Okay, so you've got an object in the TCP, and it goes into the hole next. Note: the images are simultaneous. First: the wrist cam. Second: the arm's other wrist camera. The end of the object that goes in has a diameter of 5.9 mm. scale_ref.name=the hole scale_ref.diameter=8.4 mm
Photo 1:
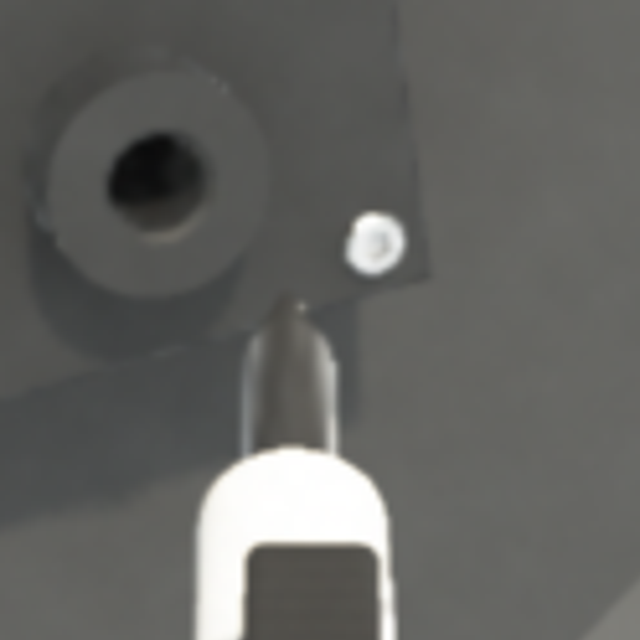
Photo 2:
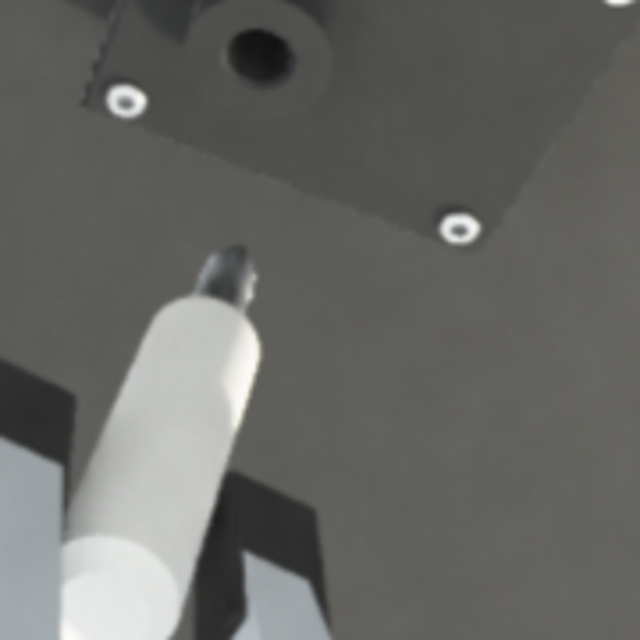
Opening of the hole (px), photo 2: (258, 58)
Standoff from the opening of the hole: 34.6 mm
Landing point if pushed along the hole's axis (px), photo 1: (147, 156)
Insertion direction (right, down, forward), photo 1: [-0.32, -0.44, 0.84]
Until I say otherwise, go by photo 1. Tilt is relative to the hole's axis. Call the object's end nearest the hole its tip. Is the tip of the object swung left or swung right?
It's swung right.
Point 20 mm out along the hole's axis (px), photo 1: (236, 264)
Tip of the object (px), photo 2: (240, 247)
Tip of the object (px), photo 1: (286, 296)
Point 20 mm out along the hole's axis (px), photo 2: (234, 160)
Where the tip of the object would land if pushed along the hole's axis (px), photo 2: (280, 63)
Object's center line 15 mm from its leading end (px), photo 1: (289, 412)
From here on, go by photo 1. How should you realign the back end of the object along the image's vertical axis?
Tilt it up
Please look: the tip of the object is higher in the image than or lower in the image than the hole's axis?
Higher
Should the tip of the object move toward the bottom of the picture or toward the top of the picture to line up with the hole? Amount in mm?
2.6 mm down
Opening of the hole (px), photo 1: (160, 186)
